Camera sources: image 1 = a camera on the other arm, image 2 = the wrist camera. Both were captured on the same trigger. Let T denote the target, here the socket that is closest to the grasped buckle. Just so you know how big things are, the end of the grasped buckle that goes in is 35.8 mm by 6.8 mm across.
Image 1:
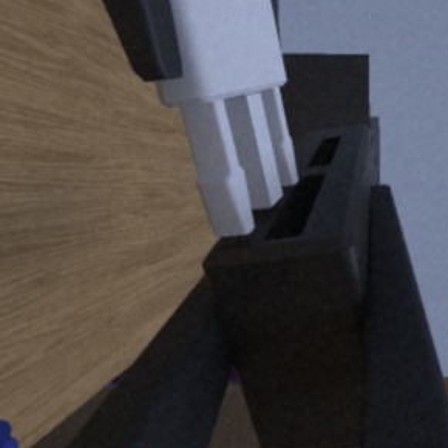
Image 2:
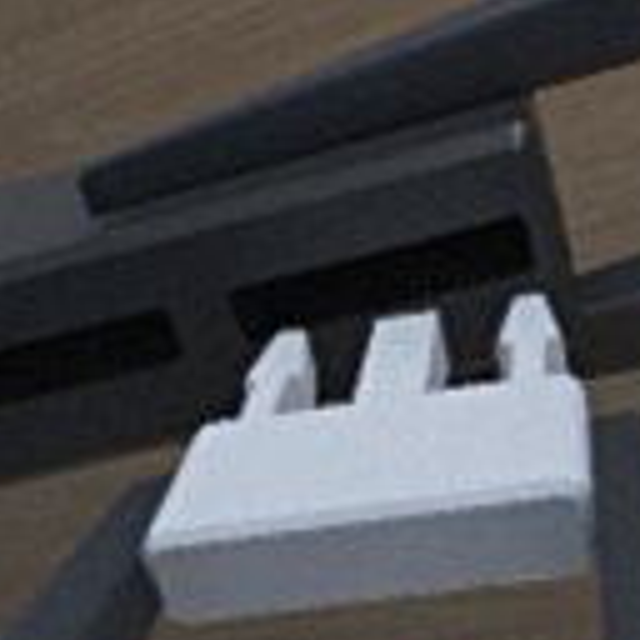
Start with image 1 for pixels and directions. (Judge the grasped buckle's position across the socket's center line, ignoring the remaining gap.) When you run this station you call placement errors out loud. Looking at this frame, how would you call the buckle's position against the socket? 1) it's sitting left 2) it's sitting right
1

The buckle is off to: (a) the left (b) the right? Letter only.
a

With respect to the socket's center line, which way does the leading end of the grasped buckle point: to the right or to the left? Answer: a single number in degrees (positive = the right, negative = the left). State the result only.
-1

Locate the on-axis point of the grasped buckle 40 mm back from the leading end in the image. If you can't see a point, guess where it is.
x=218, y=14

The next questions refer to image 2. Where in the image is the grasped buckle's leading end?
x=413, y=340

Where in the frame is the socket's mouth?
x=381, y=280

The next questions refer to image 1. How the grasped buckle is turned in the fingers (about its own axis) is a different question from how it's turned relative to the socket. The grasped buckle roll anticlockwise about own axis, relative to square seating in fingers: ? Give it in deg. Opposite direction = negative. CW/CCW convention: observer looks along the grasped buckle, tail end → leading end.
0

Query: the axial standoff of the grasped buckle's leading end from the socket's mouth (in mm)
0.9 mm

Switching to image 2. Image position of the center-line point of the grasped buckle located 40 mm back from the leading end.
x=376, y=520

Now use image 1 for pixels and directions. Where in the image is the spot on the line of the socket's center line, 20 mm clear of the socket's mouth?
x=281, y=113

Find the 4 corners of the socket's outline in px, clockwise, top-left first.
x=300, y=176, x=327, y=172, x=301, y=236, x=262, y=241

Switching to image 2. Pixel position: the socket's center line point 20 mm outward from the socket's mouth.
x=369, y=348

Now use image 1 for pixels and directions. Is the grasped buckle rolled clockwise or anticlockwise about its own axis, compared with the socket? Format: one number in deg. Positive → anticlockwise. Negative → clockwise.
-5

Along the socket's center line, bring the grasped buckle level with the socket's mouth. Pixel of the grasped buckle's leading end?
x=264, y=207

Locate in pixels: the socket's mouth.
x=300, y=200

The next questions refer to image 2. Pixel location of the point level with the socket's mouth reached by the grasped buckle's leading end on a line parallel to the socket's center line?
x=413, y=338

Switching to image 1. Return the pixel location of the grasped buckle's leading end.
x=263, y=204

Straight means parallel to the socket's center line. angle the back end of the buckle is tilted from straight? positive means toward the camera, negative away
-2°

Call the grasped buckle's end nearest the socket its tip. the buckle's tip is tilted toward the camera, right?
yes

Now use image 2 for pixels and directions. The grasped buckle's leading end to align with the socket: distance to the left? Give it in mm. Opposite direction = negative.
4.7
